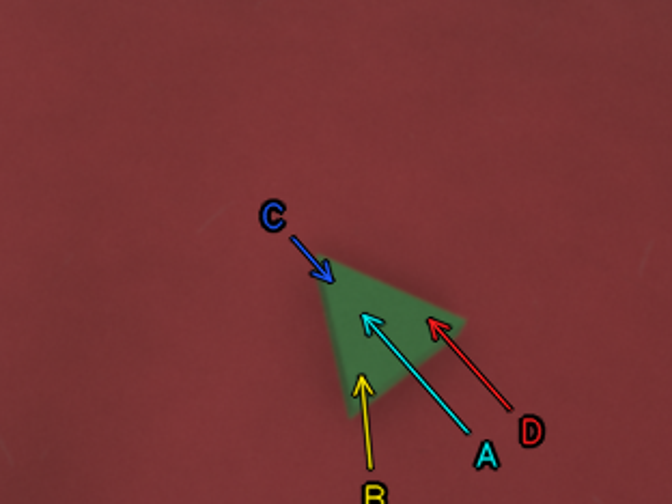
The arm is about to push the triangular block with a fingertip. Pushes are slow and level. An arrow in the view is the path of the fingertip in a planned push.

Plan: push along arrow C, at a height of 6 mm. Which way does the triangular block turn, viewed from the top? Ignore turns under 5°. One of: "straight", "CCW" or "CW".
straight
